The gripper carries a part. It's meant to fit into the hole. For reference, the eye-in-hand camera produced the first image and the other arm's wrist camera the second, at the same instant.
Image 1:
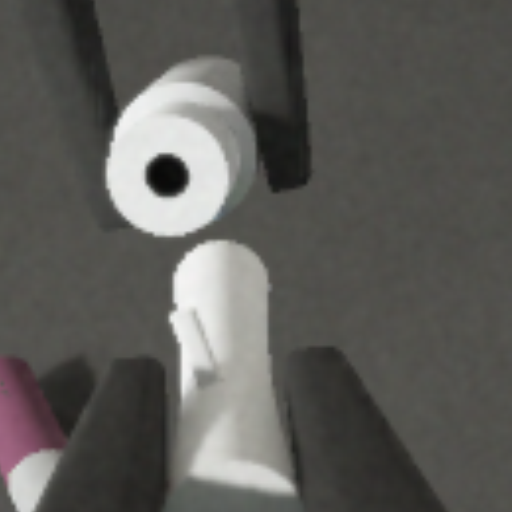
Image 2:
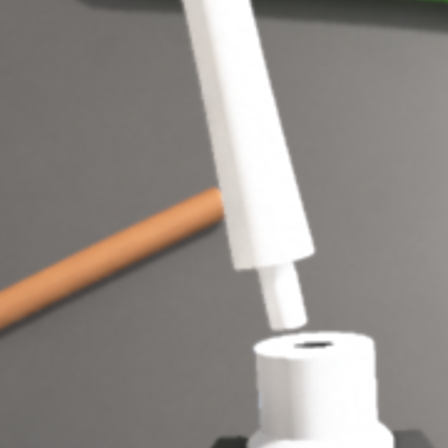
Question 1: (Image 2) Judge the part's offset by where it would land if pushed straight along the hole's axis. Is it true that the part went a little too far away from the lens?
Yes
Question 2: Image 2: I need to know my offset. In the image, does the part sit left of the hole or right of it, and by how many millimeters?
Left of it, 2.5 mm
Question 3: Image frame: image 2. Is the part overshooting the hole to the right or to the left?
left
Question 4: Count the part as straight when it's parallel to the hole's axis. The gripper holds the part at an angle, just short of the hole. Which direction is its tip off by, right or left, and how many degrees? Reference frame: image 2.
Right, 9.2 degrees
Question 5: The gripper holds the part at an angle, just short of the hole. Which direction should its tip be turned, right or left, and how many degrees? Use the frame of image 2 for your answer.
Left, 9.2 degrees
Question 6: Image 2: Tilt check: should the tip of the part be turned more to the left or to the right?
left
